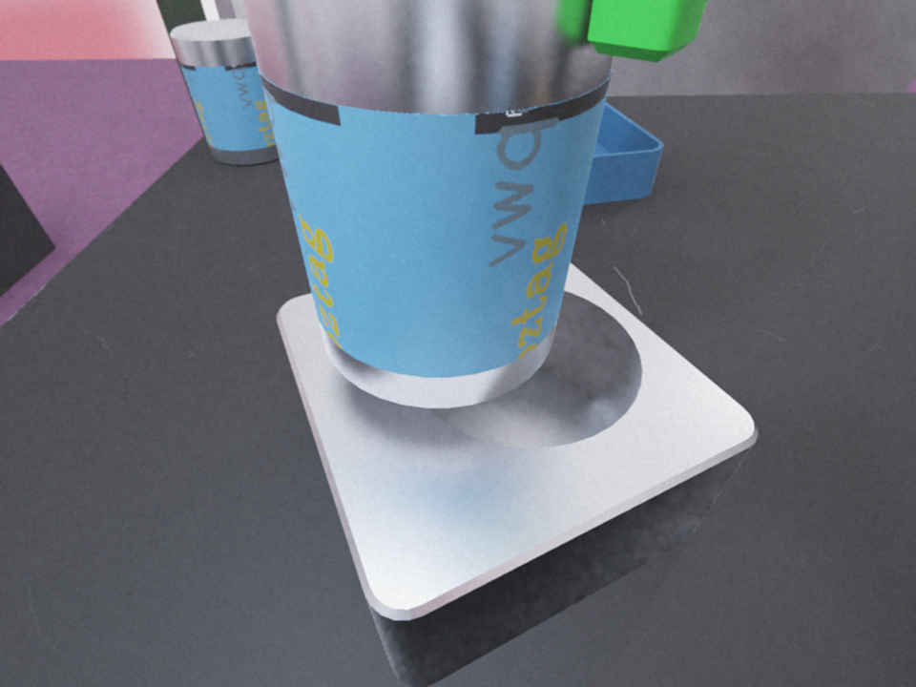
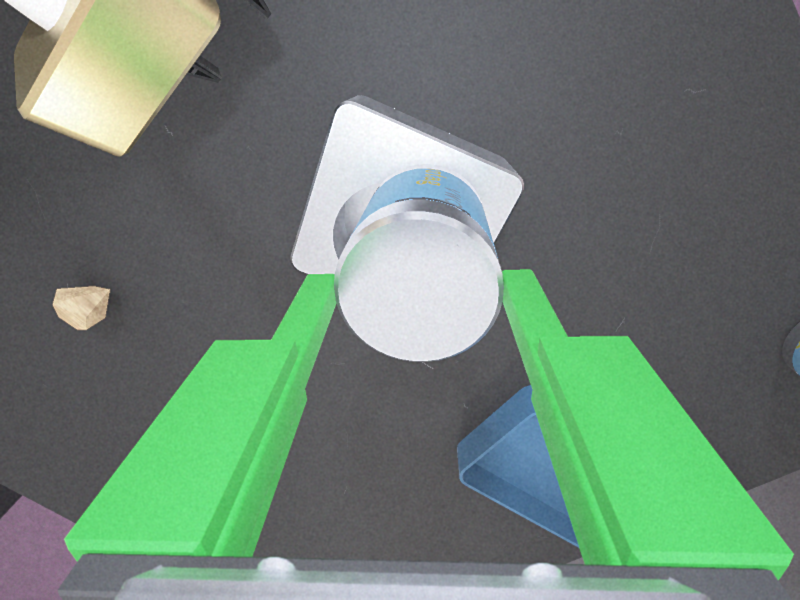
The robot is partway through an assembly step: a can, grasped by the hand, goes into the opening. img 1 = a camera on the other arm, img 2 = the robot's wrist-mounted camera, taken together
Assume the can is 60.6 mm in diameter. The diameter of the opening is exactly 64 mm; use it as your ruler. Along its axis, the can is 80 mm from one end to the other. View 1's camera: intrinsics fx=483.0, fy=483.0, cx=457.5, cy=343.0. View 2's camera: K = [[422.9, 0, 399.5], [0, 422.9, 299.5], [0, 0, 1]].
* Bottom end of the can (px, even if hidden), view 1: (439, 323)
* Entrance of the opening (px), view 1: (521, 350)
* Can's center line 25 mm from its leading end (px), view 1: (438, 243)
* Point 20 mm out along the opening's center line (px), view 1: (527, 291)
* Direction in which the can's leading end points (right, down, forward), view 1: [-0.02, 0.72, 0.69]
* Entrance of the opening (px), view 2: (390, 241)
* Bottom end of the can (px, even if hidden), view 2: (425, 223)
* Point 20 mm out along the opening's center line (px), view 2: (388, 255)
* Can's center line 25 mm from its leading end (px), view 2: (423, 240)
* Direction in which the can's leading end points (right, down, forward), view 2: [0.09, -0.48, 0.87]
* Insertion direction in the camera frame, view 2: [0.05, -0.48, 0.88]
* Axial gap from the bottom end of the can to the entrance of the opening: 7.4 mm
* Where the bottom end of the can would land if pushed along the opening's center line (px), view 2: (425, 218)
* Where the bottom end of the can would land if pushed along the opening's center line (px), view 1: (440, 343)
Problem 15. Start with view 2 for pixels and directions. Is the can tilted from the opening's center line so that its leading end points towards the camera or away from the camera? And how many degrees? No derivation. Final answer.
0°
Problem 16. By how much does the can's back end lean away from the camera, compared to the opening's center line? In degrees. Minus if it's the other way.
0
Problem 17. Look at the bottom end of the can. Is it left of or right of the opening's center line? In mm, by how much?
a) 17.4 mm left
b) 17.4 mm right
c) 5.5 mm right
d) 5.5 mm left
b
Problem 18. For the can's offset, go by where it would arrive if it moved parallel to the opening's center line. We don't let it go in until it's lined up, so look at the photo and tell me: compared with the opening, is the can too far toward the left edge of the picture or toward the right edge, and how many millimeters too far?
Toward the right edge, 17.4 mm
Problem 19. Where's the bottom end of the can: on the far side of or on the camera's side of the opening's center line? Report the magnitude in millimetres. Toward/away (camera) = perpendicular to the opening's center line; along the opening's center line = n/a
14.3 mm to the camera's side
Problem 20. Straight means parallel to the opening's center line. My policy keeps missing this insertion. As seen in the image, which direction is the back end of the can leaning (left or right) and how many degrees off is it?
Left, 2 degrees
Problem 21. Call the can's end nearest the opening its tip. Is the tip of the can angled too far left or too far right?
Too far right
